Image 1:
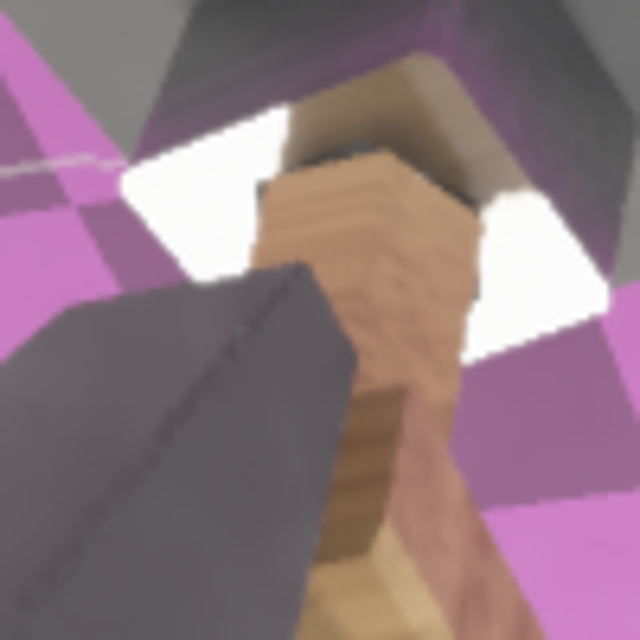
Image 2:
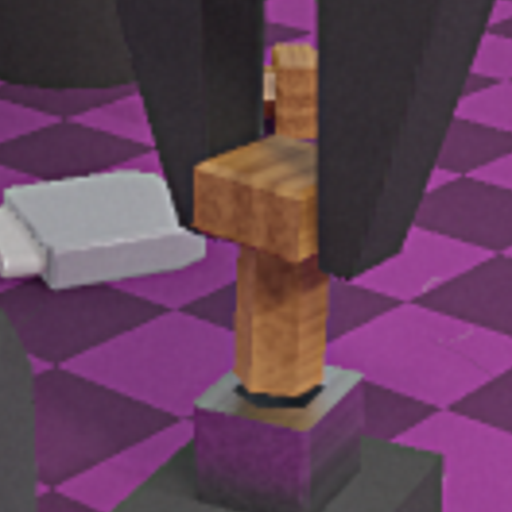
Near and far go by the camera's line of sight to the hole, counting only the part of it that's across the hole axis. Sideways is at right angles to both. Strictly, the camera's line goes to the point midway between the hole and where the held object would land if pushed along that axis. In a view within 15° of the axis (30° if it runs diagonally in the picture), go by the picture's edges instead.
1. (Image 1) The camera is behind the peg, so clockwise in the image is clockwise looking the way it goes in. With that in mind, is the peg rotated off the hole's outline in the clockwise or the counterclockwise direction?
It's rotated off in the clockwise direction.
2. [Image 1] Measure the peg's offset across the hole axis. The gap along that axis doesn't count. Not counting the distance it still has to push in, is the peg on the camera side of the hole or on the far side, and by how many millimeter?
On the camera side, 0.9 mm.
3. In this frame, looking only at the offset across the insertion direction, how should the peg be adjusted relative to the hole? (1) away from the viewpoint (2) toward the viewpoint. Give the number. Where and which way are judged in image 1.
1
